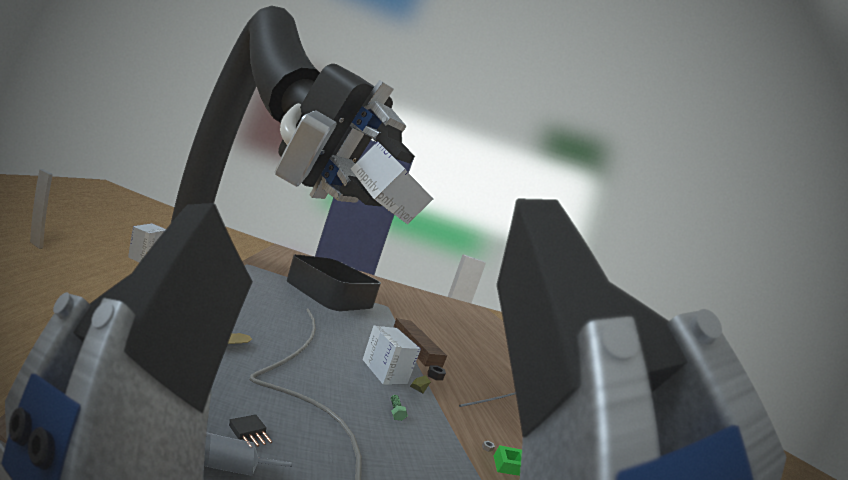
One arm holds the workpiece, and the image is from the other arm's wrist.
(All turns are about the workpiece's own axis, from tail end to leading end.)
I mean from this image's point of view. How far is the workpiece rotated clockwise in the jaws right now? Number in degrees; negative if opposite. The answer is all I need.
+16
